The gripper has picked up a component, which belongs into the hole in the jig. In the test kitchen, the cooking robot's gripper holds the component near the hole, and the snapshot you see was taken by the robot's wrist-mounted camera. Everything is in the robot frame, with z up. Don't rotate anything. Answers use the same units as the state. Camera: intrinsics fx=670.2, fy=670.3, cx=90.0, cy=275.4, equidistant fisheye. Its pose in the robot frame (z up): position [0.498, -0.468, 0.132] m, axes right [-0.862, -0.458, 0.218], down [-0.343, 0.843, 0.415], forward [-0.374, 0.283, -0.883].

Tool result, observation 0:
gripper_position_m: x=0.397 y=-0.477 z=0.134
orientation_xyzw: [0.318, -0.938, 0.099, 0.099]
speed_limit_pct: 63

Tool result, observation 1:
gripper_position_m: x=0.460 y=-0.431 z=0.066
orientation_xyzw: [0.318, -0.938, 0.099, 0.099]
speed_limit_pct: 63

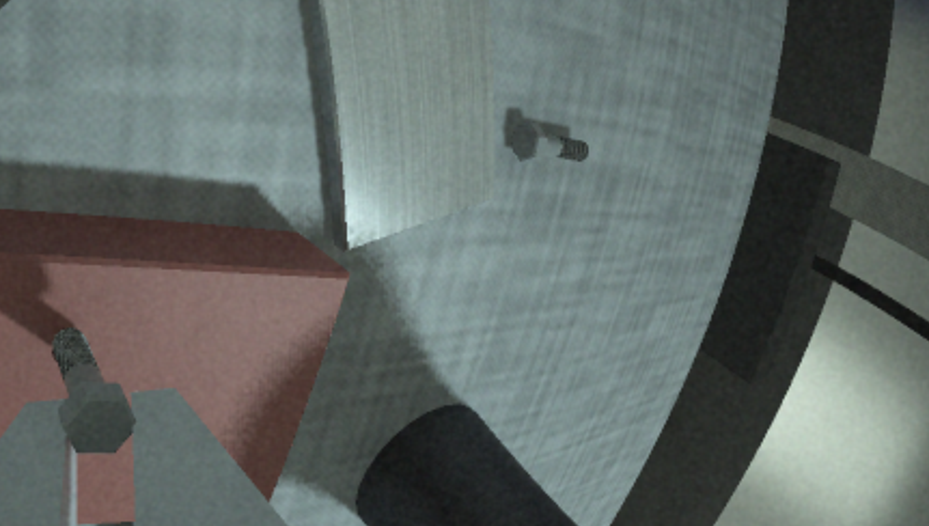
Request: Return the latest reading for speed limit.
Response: 63%
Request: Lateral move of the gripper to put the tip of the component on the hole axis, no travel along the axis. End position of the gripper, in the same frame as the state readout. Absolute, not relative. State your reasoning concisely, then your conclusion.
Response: Now at x=0.460 y=-0.431 z=0.066
Move by x=-0.002 y=0.002 z=0.000
x: 0.460 - 0.002 = 0.458
y: -0.431 + 0.002 = -0.429
z: 0.066 + 0.000 = 0.066
=> x=0.458 y=-0.429 z=0.066
